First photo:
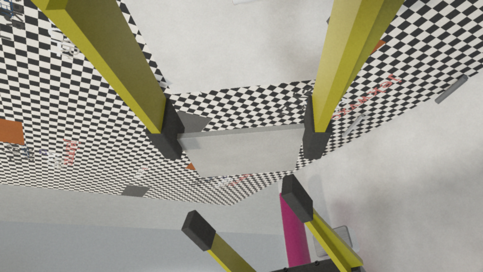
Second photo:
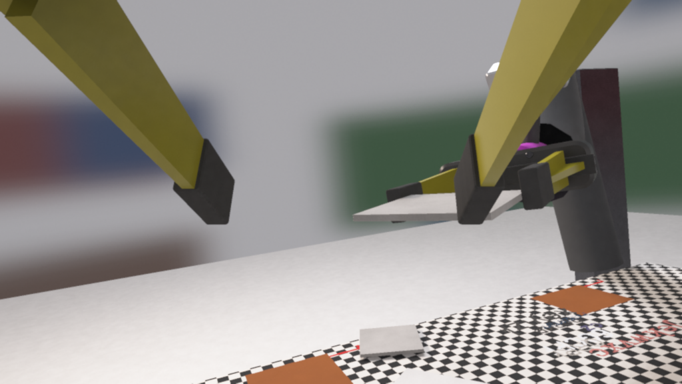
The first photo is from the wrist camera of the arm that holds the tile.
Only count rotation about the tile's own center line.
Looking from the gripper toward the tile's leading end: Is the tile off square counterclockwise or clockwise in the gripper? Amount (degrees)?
5 degrees counterclockwise
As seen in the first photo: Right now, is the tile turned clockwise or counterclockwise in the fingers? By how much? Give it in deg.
5 degrees counterclockwise
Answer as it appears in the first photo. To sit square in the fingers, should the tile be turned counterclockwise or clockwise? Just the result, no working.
Clockwise
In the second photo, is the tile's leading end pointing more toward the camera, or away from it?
Toward
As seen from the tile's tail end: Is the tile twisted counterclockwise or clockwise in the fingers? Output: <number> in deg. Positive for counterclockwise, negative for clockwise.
5
